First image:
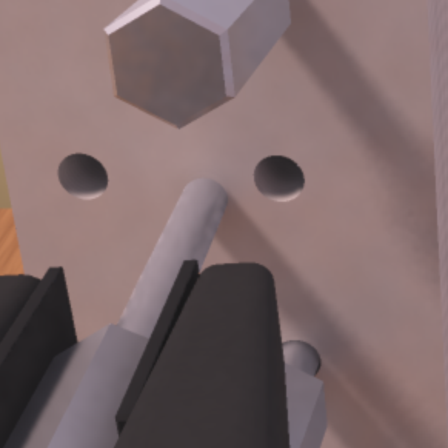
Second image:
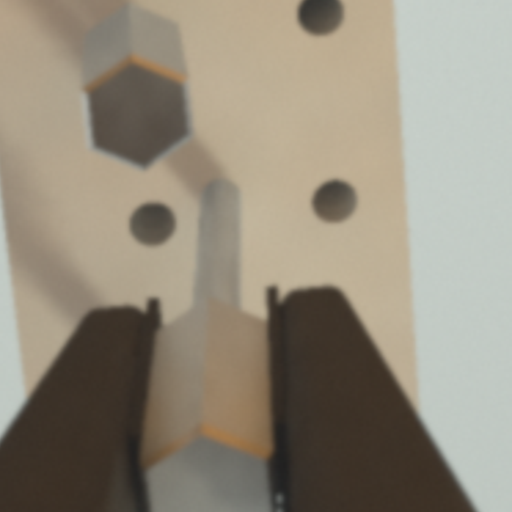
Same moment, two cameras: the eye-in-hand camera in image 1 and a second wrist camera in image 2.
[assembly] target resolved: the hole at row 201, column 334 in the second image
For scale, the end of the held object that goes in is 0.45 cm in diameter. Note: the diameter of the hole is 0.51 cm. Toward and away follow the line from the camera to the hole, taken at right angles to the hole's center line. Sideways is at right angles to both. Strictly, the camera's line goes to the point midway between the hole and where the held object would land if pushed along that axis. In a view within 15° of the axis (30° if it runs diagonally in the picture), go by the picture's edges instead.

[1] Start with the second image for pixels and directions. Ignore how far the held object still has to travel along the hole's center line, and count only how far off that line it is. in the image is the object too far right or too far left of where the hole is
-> too far left
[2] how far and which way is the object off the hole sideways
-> 11.6 mm left
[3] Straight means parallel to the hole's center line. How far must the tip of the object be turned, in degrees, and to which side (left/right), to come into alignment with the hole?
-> 5.8 degrees, left
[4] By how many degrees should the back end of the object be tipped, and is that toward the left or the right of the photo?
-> 5.8°, toward the right.
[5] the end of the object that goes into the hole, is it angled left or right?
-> right
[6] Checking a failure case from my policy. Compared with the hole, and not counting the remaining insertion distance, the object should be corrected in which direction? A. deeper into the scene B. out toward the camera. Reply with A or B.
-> A
